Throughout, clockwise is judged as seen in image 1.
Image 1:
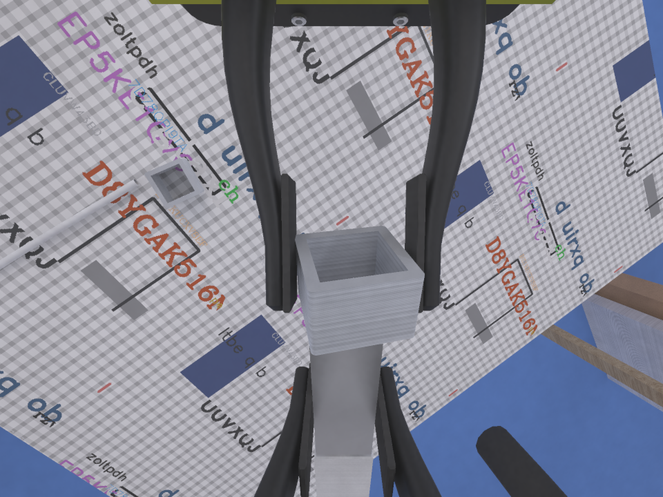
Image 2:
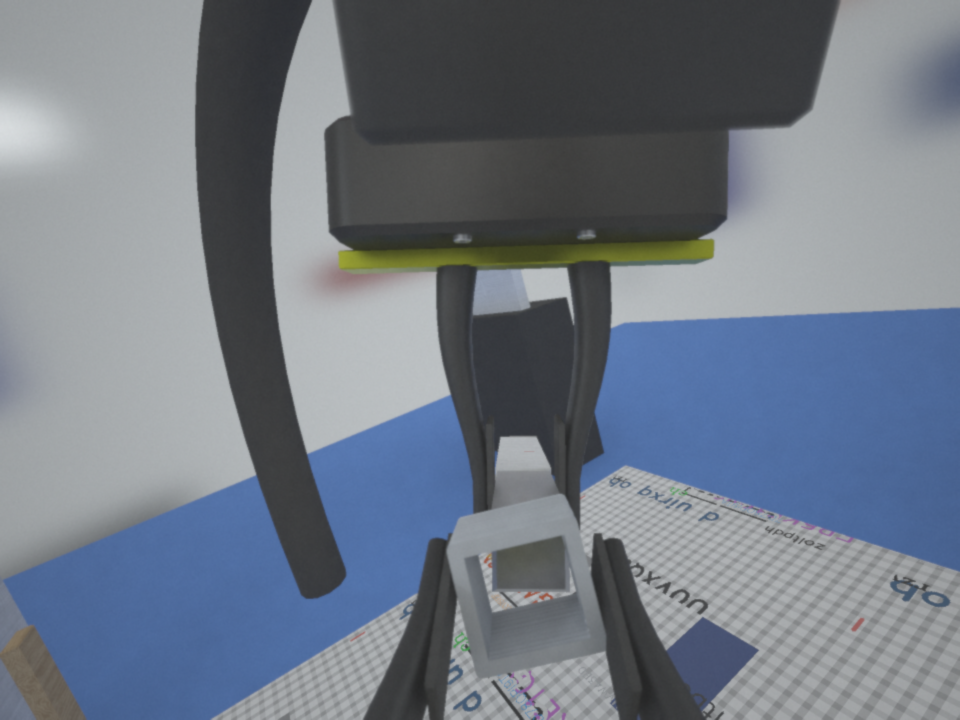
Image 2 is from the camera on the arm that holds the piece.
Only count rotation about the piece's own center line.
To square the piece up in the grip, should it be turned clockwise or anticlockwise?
Clockwise

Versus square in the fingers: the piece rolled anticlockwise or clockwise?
Anticlockwise

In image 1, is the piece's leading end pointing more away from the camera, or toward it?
Away
